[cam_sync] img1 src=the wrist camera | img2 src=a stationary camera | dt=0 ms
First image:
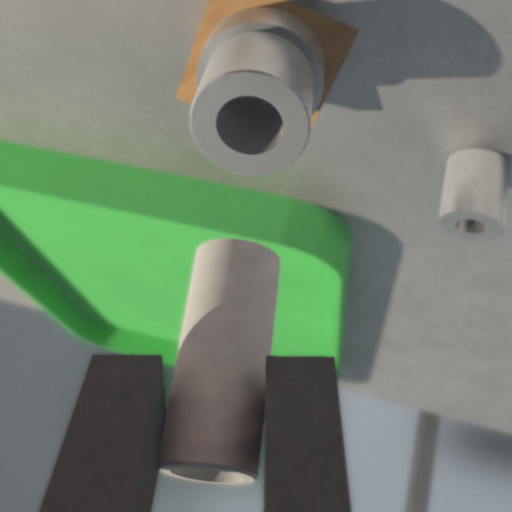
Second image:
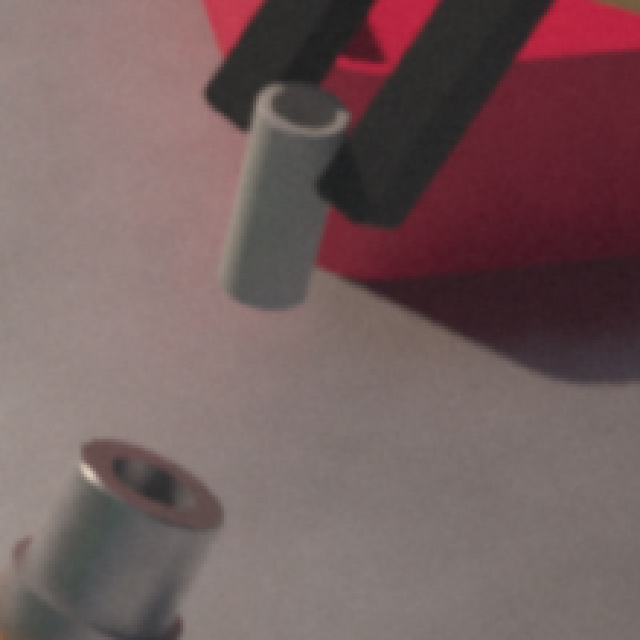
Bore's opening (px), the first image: x=249, y=126
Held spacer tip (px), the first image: x=238, y=258
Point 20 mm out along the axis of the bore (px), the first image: x=235, y=185
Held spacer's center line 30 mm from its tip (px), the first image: x=207, y=474
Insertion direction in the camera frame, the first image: [0.07, -0.55, 0.83]
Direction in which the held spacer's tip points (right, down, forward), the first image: [0.09, -0.82, 0.56]
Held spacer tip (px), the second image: x=262, y=282
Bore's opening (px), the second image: x=152, y=482
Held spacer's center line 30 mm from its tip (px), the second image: x=304, y=109
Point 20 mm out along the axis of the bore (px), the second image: x=212, y=365
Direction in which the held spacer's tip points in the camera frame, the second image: [-0.14, 0.80, 0.58]
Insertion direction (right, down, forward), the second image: [-0.41, 0.86, 0.30]
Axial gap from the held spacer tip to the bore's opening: 35 mm
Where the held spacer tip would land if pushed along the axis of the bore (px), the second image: x=155, y=493
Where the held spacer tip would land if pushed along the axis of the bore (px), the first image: x=262, y=138
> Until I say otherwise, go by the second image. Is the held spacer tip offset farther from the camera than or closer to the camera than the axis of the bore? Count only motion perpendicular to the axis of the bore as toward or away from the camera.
Closer
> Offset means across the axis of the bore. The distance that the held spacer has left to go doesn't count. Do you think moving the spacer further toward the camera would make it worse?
Yes
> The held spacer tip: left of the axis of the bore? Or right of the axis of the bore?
Right
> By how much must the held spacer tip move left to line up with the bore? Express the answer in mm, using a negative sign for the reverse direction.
1
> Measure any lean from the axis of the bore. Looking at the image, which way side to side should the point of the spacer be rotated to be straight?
Left
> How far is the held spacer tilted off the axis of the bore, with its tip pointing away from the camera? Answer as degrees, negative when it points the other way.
20
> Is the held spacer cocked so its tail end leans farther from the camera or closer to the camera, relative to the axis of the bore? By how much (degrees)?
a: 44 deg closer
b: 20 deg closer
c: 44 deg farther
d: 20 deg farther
b
